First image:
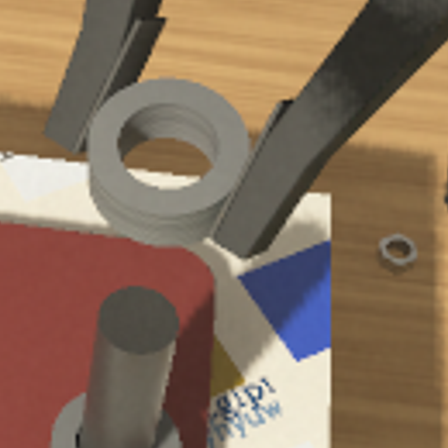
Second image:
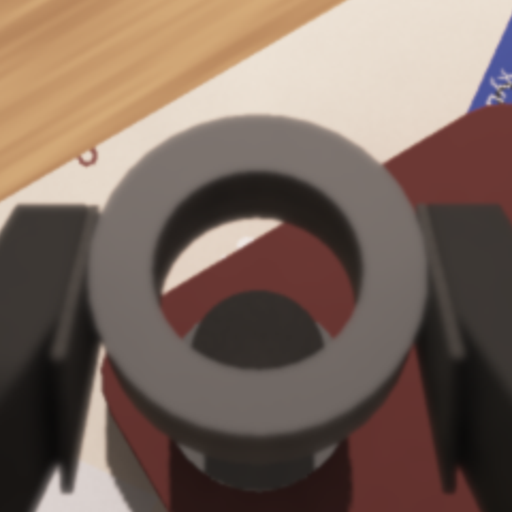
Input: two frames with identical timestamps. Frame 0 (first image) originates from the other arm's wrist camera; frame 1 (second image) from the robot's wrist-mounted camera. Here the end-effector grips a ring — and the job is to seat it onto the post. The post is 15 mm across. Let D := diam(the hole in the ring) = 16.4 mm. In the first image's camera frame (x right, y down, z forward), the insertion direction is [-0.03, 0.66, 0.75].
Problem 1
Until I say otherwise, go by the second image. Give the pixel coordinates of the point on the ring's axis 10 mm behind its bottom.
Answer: (257, 271)
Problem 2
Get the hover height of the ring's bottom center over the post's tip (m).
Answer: 0.0409
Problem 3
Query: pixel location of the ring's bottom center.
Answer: (257, 310)
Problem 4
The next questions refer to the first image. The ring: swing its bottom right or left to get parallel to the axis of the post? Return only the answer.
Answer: left
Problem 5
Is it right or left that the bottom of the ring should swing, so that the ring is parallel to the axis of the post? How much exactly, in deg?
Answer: 4 deg left
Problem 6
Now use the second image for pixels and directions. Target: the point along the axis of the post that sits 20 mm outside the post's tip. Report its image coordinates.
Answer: (257, 333)
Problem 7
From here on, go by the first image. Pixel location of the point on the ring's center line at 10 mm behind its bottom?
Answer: (167, 147)
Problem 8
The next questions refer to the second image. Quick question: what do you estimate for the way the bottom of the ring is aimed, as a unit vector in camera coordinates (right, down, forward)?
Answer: [0.00, 0.35, 0.94]
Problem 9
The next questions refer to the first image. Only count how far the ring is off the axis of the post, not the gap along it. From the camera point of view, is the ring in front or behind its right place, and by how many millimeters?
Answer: Behind, 0.7 mm
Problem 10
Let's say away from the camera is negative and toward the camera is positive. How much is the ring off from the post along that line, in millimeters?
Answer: -0.7 mm
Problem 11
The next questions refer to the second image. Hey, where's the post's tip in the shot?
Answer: (257, 356)
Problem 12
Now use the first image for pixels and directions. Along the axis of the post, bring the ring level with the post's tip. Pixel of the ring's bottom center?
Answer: (141, 316)
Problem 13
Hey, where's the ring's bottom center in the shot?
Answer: (166, 179)
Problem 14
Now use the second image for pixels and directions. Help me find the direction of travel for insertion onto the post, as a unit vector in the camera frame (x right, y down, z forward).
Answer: [0.00, 0.20, 0.98]
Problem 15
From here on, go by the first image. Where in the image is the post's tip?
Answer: (138, 319)
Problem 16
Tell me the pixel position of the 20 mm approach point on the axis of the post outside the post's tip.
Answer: (150, 255)
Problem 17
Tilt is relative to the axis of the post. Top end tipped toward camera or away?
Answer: toward
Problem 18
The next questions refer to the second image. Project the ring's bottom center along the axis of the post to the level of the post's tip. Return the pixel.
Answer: (257, 364)
